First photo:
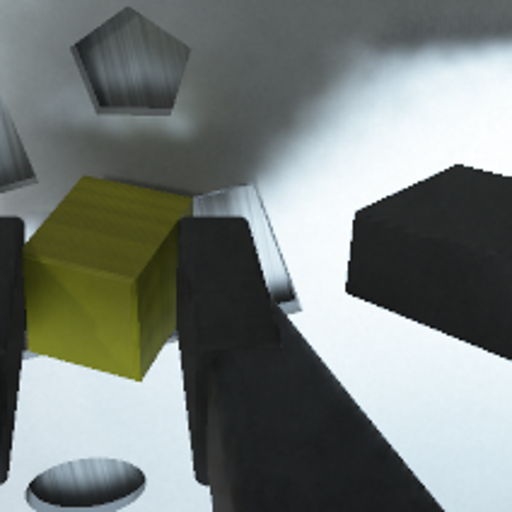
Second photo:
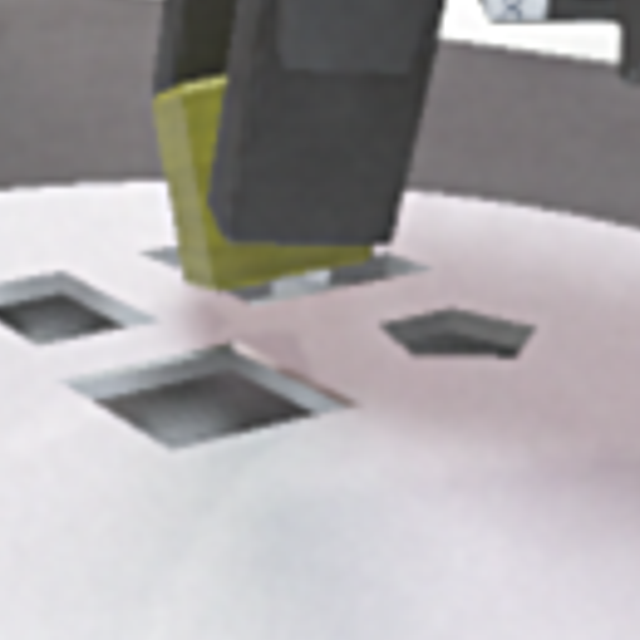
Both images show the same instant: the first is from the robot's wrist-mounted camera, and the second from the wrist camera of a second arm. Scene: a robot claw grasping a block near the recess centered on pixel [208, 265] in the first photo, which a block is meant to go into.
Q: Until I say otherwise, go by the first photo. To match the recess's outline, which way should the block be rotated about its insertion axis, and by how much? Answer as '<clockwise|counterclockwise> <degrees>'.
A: counterclockwise 21
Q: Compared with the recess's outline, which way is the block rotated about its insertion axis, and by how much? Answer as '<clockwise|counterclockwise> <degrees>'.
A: clockwise 21
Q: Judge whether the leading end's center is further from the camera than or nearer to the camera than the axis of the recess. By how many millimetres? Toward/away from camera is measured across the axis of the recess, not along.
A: 7 mm nearer
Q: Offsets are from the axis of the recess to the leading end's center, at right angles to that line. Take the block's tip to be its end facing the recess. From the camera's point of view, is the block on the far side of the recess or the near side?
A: The near side
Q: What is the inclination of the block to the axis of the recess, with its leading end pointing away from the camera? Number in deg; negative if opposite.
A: -11
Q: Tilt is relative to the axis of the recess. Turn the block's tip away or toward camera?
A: away
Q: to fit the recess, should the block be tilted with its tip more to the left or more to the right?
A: left
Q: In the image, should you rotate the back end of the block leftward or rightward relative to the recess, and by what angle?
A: Rightward, 13°
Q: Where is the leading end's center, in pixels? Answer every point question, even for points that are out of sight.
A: [141, 233]
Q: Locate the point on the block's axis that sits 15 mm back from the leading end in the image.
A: [95, 295]
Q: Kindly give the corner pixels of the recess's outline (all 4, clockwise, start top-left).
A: [118, 221], [252, 185], [298, 309], [166, 340]
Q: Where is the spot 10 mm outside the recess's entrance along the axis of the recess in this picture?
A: [201, 299]
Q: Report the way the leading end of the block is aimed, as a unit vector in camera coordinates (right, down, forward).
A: [0.42, -0.43, 0.80]
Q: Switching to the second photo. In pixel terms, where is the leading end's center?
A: [275, 274]
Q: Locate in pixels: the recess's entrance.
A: [205, 392]
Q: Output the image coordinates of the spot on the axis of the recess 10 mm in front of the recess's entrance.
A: [207, 297]
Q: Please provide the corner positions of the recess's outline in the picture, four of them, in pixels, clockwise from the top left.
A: [65, 380], [233, 344], [352, 404], [173, 447]
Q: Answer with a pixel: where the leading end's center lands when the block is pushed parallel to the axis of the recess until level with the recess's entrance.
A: [272, 356]
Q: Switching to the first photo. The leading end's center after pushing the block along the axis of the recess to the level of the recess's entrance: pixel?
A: [150, 204]
